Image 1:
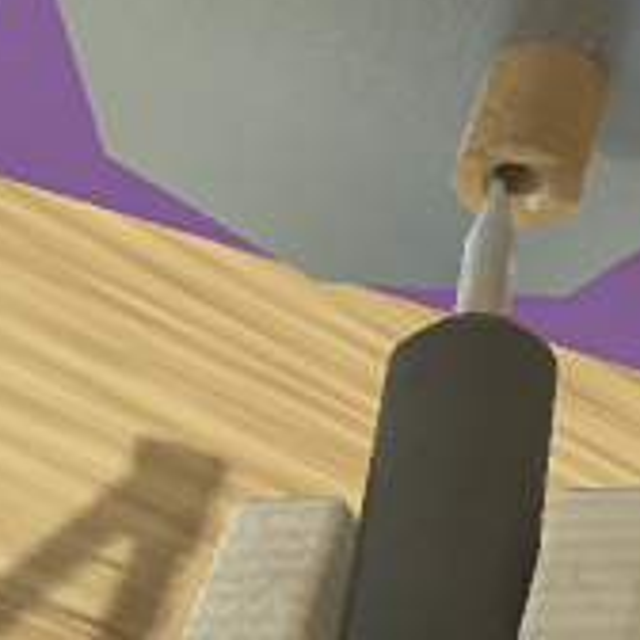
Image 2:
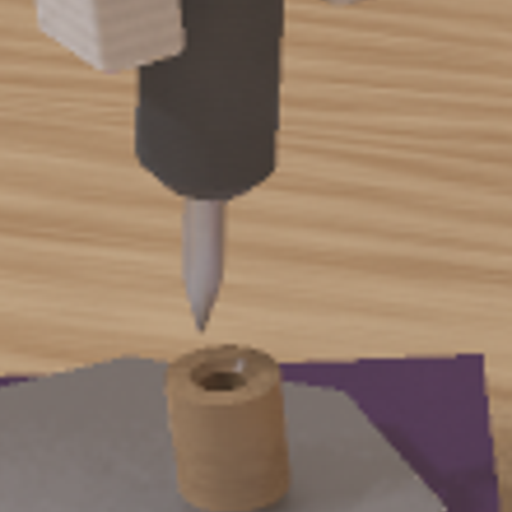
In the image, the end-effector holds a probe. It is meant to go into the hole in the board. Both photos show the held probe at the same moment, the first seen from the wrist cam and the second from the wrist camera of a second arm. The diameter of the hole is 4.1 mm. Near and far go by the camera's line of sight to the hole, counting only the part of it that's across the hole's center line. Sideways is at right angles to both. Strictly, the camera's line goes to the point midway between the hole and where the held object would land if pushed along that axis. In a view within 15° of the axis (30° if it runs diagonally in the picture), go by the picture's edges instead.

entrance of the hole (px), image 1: (516, 187)
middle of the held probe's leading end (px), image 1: (499, 181)
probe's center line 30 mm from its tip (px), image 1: (447, 558)
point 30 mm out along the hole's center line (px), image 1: (406, 541)
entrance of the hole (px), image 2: (222, 374)
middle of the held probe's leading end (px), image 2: (201, 332)
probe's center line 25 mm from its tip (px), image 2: (209, 54)
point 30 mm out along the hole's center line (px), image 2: (183, 38)
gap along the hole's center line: 2.5 mm
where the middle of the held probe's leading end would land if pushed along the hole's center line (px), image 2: (204, 357)
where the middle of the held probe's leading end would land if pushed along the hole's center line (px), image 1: (507, 157)
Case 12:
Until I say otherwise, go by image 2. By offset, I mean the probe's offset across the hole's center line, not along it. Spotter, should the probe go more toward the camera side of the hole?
Yes
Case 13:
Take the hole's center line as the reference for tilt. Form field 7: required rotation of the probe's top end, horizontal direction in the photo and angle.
Left, 8°
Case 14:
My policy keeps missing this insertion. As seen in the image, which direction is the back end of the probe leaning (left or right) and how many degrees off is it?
Right, 8 degrees
